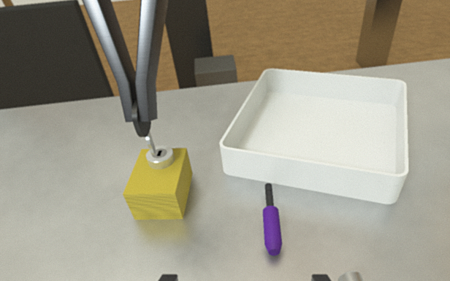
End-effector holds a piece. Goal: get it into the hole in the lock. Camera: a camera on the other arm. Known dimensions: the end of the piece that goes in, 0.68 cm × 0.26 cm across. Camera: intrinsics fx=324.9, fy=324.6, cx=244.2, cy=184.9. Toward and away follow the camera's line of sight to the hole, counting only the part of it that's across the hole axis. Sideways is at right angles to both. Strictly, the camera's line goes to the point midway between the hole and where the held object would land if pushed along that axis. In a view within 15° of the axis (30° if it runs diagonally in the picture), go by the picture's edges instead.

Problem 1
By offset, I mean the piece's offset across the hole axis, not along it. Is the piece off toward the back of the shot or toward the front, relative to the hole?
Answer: Toward the front
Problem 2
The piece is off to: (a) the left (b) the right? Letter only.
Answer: a
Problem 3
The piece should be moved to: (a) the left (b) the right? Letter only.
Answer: b
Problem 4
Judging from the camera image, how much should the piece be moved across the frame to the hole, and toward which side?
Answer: 4.4 mm toward the right
